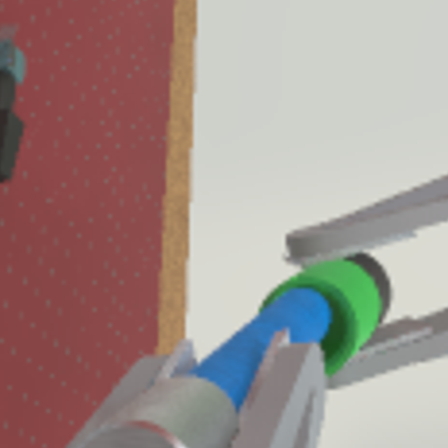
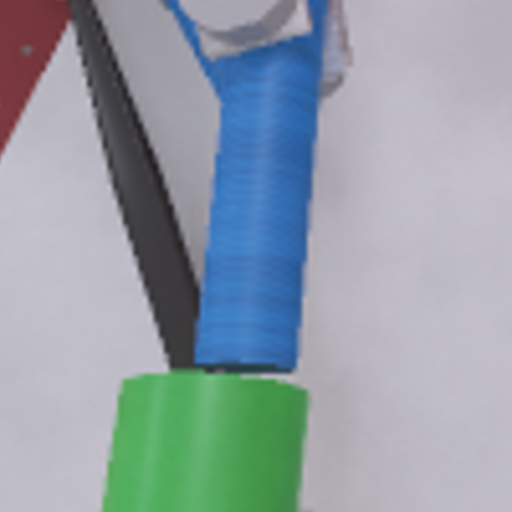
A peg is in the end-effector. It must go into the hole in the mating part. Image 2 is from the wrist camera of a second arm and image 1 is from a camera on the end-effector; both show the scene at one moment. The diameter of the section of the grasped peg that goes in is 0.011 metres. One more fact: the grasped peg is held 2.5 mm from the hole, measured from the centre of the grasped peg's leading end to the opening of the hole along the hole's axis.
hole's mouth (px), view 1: x=306, y=329
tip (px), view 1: x=300, y=317
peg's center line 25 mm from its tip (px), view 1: x=262, y=355
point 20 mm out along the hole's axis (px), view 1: x=267, y=362
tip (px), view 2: x=245, y=368
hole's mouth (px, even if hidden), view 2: x=217, y=391
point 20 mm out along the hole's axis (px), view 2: x=238, y=220
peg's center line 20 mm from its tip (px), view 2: x=262, y=195
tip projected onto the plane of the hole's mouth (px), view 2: x=243, y=390
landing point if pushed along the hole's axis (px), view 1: x=305, y=313
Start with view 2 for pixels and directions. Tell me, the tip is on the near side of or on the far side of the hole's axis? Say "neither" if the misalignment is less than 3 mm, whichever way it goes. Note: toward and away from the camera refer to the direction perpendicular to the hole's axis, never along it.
neither
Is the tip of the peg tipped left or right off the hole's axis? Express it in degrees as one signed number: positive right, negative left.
1
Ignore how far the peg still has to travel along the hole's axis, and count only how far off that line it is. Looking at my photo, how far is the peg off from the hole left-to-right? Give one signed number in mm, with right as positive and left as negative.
+2.7 mm
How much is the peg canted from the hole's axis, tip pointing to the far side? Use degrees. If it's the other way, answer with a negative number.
5
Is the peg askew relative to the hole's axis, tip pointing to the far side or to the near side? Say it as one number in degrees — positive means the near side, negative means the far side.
-5
